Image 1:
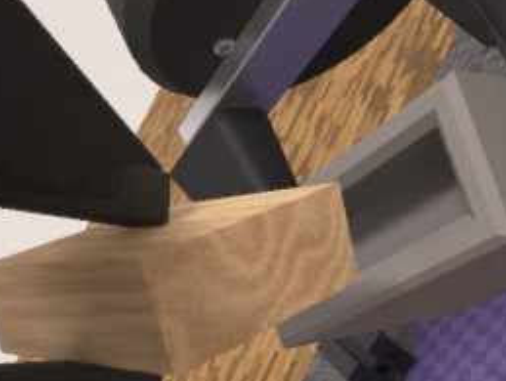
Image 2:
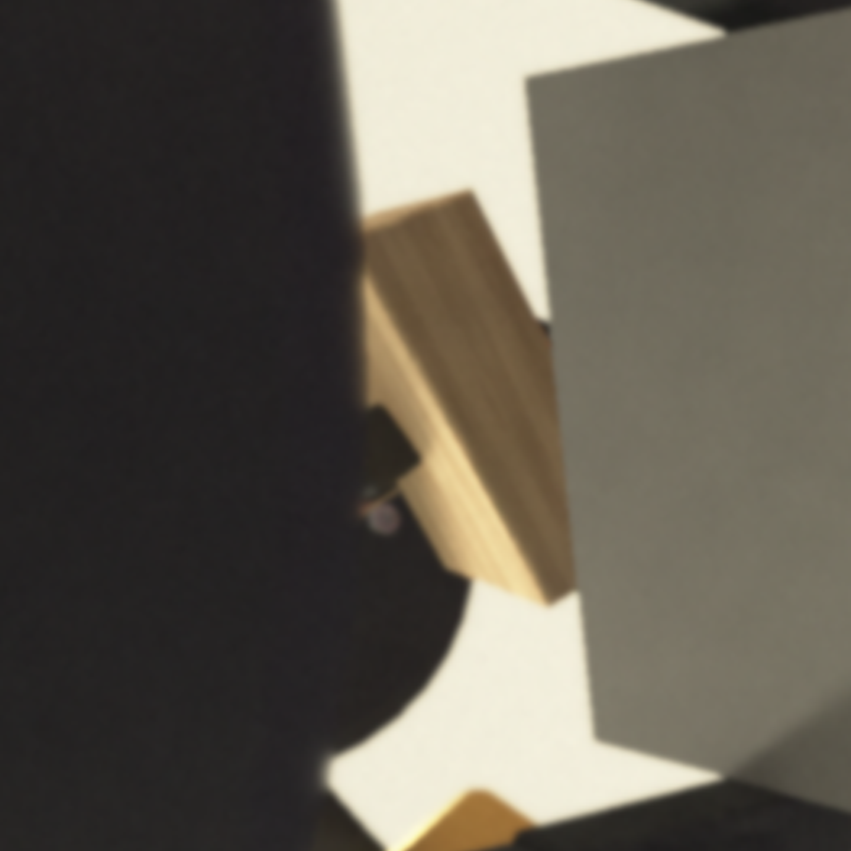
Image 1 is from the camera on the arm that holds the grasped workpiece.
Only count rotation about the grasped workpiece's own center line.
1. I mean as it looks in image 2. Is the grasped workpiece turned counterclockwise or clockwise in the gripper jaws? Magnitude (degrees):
clockwise, 2 deg

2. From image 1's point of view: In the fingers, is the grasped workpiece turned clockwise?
no

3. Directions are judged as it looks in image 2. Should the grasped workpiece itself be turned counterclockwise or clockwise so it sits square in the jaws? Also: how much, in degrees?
counterclockwise, 2 deg

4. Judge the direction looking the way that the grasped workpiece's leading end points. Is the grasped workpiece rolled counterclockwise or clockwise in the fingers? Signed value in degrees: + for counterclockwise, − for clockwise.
2
